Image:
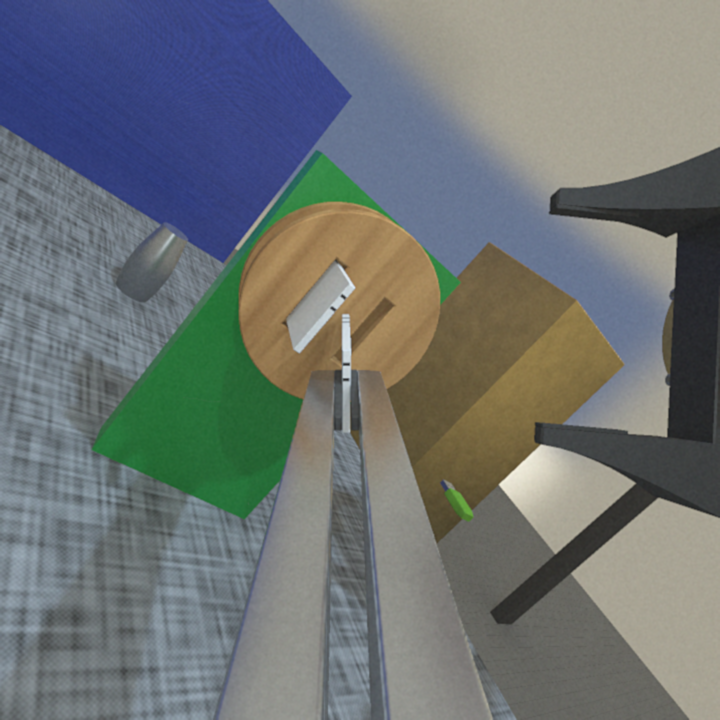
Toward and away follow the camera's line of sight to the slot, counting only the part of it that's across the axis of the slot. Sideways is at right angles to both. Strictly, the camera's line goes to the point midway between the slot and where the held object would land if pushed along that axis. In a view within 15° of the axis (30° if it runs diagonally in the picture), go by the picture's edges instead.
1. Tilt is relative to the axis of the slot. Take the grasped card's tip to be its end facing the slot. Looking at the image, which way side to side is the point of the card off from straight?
Right
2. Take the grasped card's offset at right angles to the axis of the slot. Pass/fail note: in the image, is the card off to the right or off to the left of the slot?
Off to the left
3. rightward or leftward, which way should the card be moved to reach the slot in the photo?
rightward
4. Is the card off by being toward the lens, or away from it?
Away from the lens, 2 mm.
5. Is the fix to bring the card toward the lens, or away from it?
Toward the lens, 2 mm.
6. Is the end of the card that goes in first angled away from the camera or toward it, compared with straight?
away
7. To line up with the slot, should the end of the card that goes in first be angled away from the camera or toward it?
toward
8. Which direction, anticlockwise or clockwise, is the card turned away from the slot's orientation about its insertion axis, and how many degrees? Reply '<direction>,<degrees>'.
anticlockwise,40
